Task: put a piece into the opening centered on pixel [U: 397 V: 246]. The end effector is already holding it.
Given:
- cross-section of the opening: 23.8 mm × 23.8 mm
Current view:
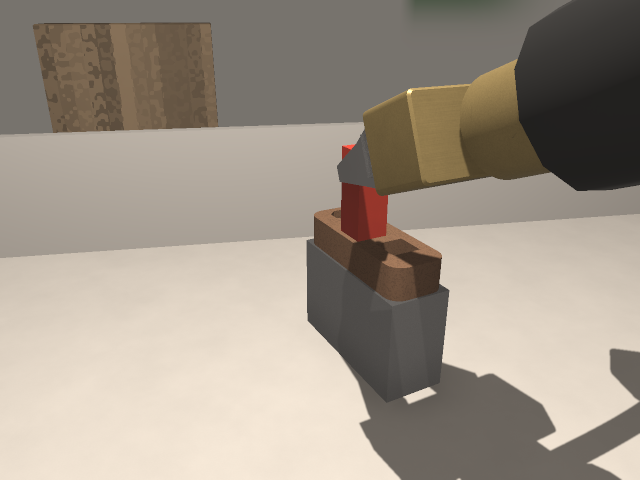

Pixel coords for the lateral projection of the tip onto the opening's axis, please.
(399, 219)

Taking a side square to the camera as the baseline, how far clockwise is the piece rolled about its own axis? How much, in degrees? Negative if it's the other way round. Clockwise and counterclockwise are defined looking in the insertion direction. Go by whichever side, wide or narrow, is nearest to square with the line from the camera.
-32.7

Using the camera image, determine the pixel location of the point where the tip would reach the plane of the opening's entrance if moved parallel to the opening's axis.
(362, 261)

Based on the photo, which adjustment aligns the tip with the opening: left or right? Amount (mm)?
right, 25.4 mm

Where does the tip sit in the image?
(363, 233)

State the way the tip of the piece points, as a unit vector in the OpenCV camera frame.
[0.00, 0.92, 0.39]

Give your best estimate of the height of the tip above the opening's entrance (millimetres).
21.9 mm

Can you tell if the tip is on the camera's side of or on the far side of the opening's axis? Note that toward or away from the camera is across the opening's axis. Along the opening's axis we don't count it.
camera's side

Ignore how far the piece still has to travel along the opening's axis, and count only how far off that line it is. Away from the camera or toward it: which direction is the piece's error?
Toward the camera.

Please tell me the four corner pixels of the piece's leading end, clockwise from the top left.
(340, 230), (368, 224), (386, 235), (357, 241)

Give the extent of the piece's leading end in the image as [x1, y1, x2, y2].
[340, 224, 386, 241]

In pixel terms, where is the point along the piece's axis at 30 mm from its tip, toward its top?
(364, 191)

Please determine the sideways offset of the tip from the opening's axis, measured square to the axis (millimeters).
38.9 mm
